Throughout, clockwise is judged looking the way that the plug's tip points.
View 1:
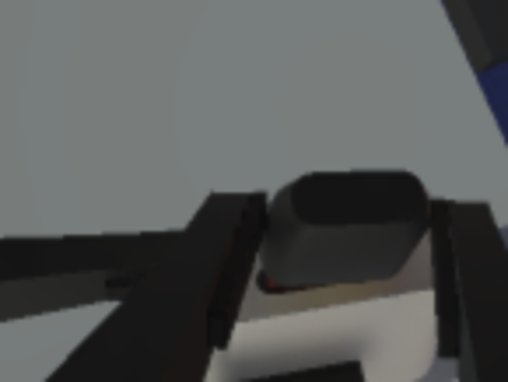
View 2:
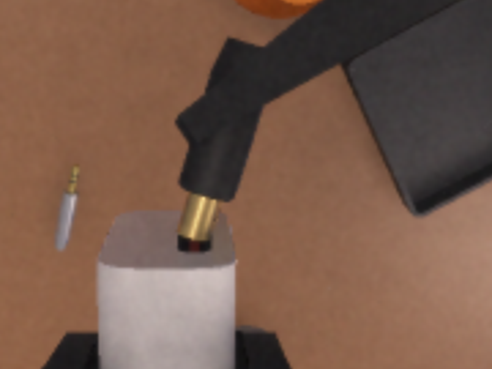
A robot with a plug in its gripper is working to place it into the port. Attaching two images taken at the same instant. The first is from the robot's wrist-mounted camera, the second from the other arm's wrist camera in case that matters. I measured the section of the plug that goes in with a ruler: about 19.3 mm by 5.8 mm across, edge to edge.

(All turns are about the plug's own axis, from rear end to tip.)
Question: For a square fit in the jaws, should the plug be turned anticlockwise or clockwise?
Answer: clockwise
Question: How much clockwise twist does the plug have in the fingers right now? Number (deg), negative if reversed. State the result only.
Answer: -8
